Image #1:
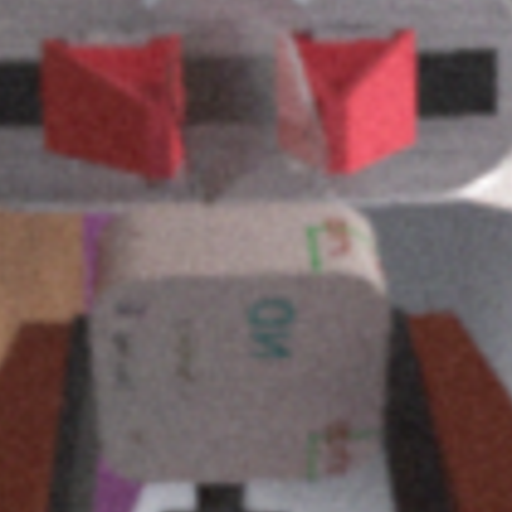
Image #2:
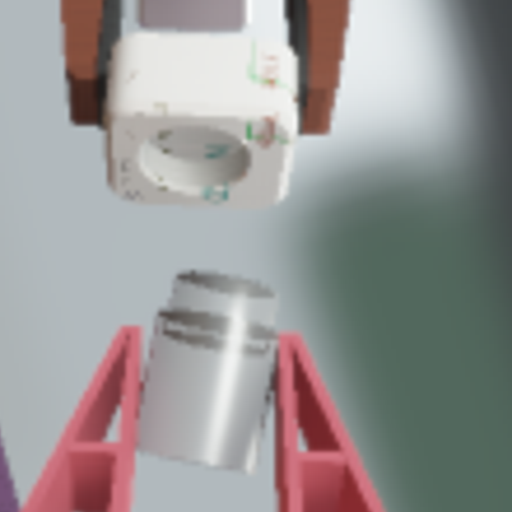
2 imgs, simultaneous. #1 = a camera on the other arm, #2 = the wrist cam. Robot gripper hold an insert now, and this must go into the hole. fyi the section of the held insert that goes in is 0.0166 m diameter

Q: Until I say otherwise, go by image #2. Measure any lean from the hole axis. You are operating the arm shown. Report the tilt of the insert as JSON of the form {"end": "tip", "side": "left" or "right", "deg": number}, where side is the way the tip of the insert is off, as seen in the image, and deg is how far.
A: {"end": "tip", "side": "right", "deg": 9}
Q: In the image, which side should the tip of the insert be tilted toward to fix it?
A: Left
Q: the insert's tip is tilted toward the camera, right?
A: yes
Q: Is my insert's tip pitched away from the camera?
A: No.
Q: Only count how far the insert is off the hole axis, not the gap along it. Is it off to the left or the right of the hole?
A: right
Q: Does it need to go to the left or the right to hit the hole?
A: left
